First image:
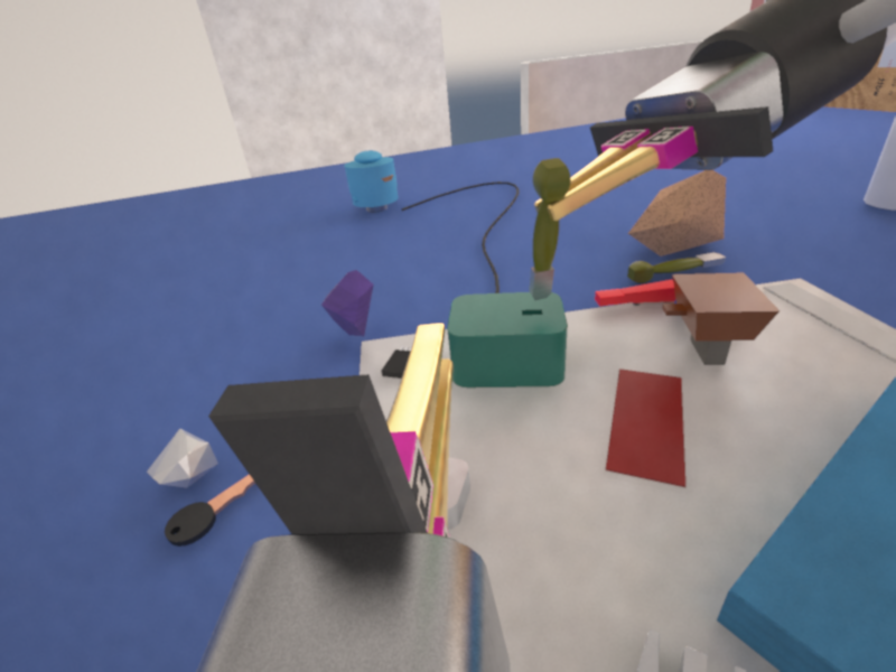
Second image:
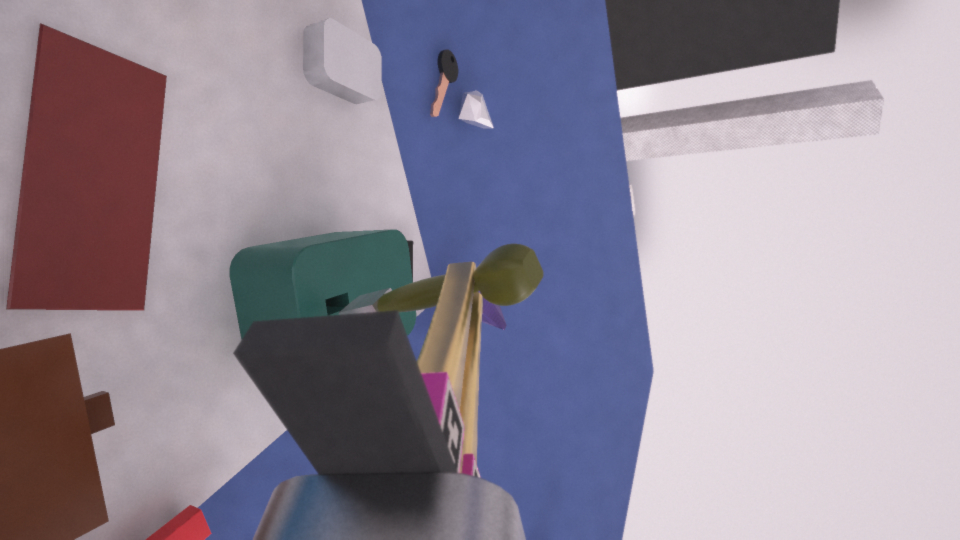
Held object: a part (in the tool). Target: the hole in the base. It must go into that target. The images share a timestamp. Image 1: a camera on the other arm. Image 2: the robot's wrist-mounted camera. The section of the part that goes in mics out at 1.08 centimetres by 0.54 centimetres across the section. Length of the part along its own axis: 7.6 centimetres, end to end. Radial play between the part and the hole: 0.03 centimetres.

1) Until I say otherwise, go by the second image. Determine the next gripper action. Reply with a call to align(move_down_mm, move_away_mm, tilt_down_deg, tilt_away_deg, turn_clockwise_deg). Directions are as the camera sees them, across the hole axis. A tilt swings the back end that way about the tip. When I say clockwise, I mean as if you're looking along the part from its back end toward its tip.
align(-2.7, 3.5, 11, 7, 18)
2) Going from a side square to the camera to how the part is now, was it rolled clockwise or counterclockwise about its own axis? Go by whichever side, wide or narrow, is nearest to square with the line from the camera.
counterclockwise
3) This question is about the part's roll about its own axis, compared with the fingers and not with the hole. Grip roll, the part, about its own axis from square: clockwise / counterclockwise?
clockwise
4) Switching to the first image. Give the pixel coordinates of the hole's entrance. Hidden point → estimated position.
[532, 312]
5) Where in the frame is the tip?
[539, 297]
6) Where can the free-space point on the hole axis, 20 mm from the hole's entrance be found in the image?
[532, 279]
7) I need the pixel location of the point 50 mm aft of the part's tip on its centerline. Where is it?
[547, 216]
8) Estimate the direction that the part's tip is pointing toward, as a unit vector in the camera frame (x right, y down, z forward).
[0.06, 0.71, 0.70]
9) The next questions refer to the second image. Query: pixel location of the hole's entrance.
[337, 303]
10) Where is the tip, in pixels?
[347, 311]
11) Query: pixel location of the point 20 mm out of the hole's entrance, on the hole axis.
[379, 305]
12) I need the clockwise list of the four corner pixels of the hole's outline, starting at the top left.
[325, 299], [347, 292], [349, 307], [327, 315]
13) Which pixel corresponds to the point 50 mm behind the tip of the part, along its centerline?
[456, 286]
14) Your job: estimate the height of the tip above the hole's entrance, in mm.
8.4 mm
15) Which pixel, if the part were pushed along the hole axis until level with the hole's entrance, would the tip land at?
[330, 310]
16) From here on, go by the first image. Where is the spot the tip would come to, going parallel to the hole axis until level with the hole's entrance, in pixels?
[539, 310]
